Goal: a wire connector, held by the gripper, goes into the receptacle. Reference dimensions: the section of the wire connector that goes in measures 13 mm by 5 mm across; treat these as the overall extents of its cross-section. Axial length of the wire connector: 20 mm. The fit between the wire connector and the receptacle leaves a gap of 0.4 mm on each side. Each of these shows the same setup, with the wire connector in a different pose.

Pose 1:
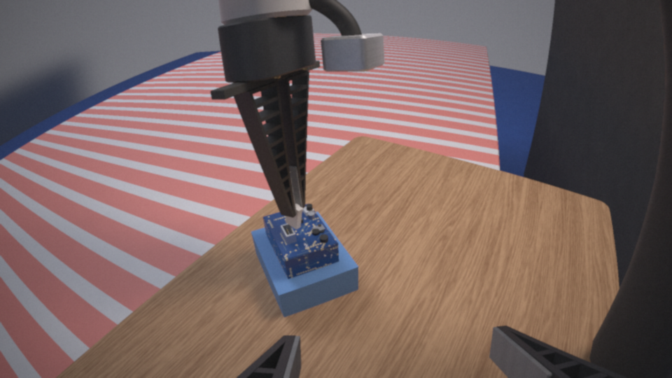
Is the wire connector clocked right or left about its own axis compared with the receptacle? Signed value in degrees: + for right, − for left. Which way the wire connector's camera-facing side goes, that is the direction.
+25.6
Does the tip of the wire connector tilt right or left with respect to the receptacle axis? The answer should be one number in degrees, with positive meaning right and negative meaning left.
-10.4
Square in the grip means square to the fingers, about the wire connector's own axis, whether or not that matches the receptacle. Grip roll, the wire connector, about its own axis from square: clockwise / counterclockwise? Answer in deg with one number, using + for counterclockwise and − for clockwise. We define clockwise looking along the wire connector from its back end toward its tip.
-12.1
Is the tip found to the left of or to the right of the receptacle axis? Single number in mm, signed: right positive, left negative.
+4.9
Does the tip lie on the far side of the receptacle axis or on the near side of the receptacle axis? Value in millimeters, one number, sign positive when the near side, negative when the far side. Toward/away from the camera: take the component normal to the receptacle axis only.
-3.6
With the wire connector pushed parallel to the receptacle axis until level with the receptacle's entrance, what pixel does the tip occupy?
[293, 226]

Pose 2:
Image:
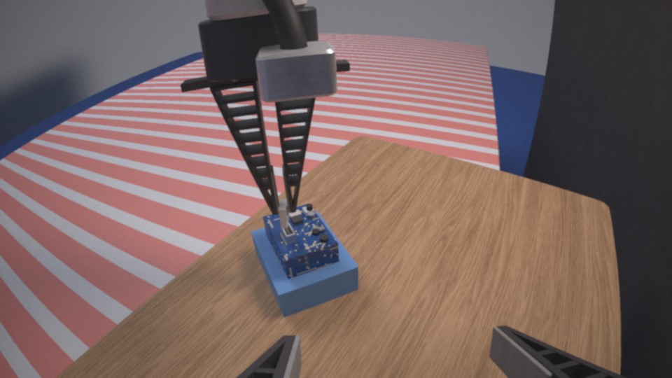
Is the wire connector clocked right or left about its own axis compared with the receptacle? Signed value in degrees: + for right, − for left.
-26.4
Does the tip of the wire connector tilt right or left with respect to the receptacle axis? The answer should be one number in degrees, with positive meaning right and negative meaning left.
-2.0
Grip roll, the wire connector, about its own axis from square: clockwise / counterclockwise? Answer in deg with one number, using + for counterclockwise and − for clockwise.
-8.9
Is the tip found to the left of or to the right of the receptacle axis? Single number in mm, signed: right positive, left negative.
-1.5
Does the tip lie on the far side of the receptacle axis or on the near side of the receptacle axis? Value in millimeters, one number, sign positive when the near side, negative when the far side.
+0.4
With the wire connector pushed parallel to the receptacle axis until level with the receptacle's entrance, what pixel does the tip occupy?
[286, 230]

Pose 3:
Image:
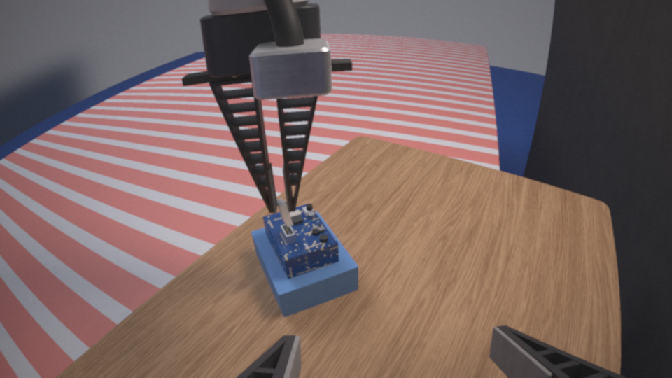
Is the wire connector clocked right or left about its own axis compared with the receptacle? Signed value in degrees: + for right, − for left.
+0.6
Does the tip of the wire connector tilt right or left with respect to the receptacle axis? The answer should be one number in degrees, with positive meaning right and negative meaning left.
+9.7
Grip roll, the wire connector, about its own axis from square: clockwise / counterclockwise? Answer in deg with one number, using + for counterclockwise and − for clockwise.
+21.3
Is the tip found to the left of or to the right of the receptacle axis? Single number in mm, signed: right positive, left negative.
+1.1
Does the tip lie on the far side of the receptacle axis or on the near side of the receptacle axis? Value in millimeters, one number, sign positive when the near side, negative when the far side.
+3.4
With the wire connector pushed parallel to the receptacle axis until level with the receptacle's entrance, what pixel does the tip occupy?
[289, 231]

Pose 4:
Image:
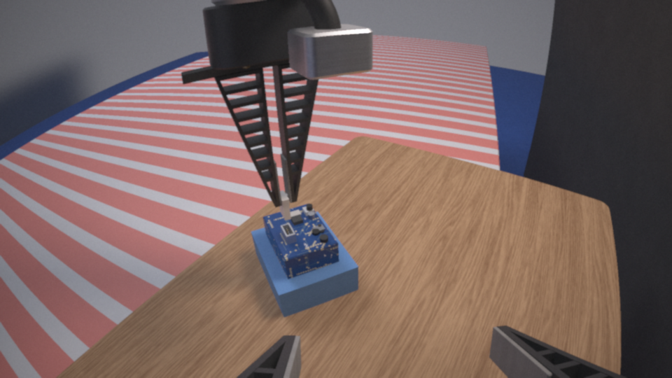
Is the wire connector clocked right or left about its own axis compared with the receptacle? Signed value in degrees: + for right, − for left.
0.0
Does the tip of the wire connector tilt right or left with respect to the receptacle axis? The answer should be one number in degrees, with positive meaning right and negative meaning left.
0.0
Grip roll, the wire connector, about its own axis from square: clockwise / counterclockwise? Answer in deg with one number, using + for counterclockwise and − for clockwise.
0.0
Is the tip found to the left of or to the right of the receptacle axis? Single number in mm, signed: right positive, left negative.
0.0
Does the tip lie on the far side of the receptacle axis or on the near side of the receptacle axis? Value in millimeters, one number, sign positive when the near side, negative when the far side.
0.0
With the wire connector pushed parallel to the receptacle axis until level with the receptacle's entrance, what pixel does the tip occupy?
[287, 229]

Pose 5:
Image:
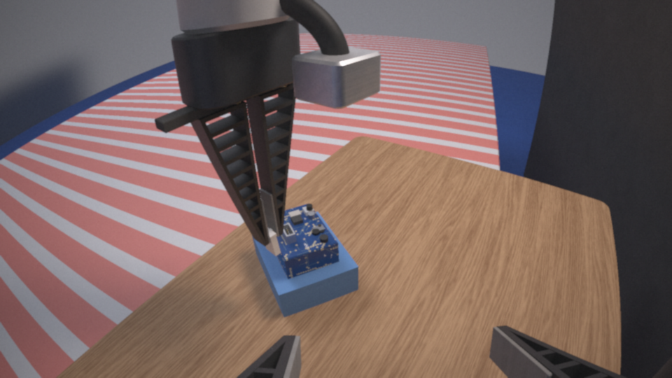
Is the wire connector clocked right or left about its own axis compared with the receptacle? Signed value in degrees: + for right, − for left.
+18.7
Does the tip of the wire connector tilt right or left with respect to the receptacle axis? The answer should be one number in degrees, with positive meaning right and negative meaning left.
+4.3
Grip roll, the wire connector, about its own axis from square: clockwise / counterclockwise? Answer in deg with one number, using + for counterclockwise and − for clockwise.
-6.5
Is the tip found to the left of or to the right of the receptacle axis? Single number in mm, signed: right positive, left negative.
-14.4
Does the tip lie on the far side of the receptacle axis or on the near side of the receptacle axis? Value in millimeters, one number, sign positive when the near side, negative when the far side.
+27.5
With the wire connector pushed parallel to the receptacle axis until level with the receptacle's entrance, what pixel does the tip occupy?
[274, 254]

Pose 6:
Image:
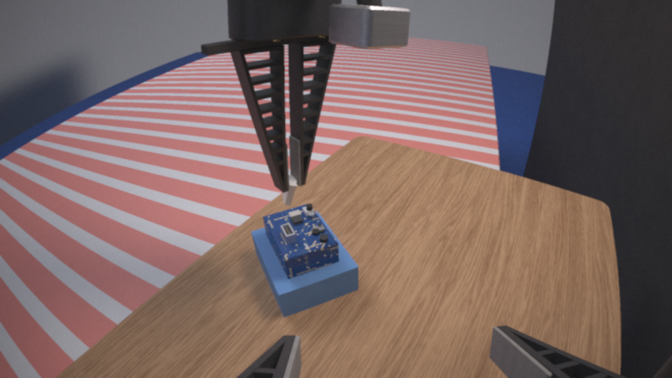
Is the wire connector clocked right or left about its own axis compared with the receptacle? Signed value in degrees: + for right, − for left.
-10.1
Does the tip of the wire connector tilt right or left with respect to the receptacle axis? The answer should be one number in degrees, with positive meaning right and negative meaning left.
-18.9
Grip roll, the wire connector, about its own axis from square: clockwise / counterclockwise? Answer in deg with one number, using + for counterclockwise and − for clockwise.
-26.1
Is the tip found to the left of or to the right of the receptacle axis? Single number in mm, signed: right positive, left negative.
+2.3
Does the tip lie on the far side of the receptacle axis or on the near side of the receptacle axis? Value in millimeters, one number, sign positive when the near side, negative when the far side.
-0.6
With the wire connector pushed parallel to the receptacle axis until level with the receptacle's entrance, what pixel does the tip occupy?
[290, 228]

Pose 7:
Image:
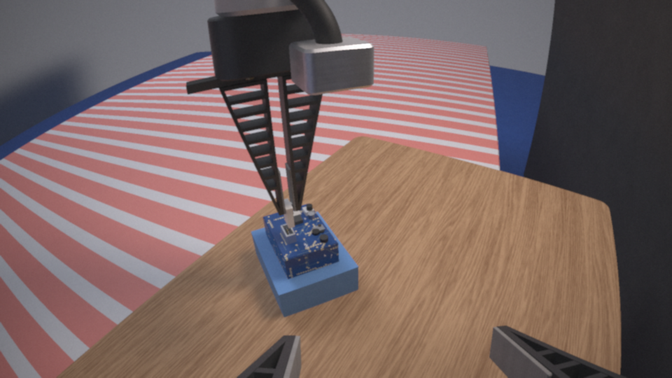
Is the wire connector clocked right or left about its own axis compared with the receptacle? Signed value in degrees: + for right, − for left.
-3.0
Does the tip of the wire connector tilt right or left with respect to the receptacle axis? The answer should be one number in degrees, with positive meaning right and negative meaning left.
-0.3
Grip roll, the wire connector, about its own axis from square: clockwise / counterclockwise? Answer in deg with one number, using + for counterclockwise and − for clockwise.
0.0
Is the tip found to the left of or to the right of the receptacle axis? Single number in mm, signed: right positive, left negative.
+2.3
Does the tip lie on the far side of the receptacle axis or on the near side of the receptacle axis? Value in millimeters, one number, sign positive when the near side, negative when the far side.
+1.9
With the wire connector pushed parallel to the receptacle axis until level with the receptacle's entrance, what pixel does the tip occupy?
[290, 230]
